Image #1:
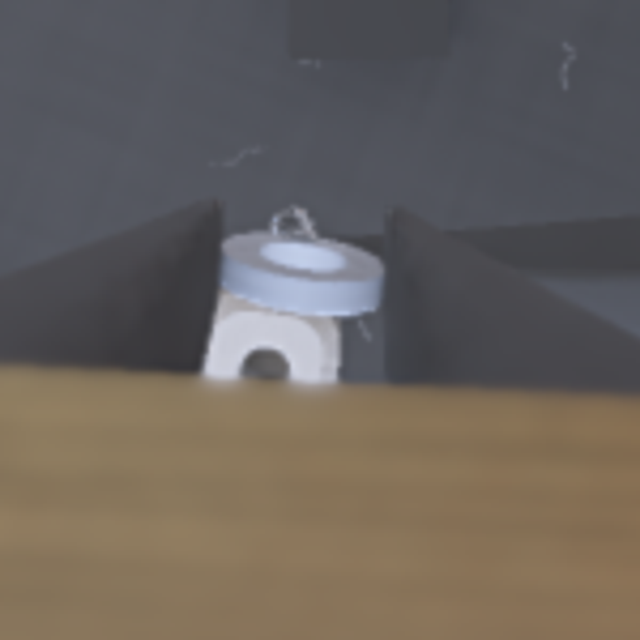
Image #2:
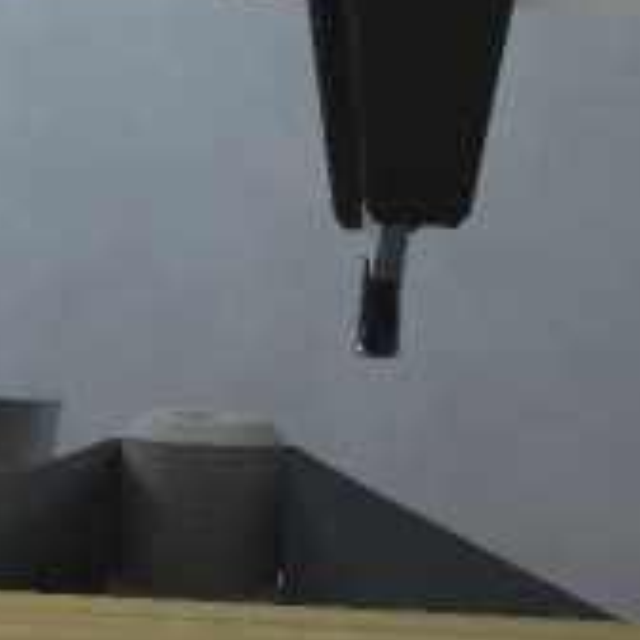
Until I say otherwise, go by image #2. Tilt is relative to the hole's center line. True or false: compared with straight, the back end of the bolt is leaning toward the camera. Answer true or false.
true
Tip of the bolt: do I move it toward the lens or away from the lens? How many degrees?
Toward the lens, 5°
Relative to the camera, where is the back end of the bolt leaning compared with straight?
Toward the camera
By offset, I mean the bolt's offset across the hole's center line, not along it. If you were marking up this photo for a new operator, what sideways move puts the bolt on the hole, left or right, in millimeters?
Left, 17.8 mm
